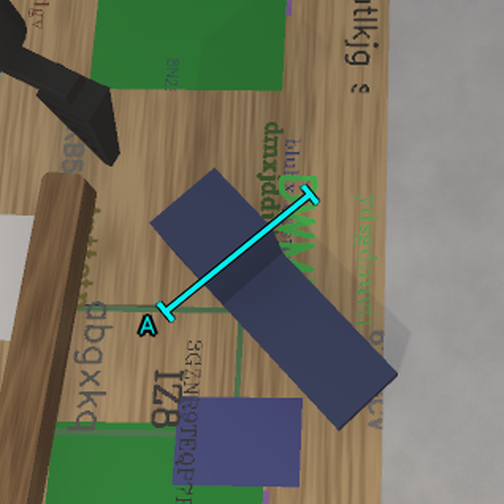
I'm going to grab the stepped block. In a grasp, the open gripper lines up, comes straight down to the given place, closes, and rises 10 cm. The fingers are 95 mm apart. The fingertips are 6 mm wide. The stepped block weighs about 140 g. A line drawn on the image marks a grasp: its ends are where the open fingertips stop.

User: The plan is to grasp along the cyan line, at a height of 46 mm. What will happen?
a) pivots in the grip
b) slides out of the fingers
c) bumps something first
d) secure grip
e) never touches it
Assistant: d
